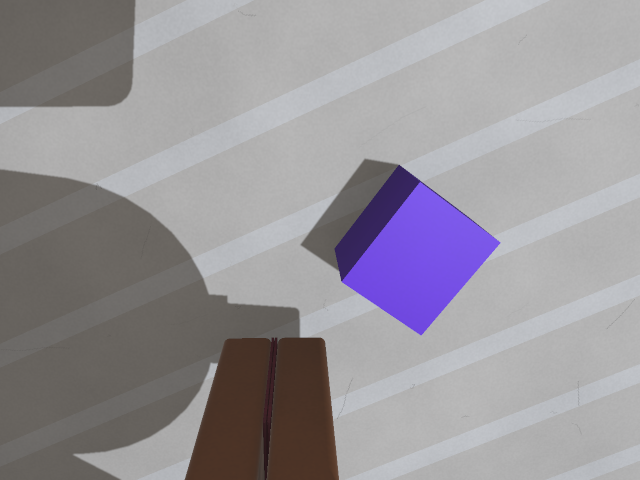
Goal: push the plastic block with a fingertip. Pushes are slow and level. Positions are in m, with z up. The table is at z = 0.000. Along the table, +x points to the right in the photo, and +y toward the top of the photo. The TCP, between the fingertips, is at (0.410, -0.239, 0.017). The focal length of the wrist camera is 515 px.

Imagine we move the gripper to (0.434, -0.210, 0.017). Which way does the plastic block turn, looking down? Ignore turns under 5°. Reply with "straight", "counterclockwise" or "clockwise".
clockwise
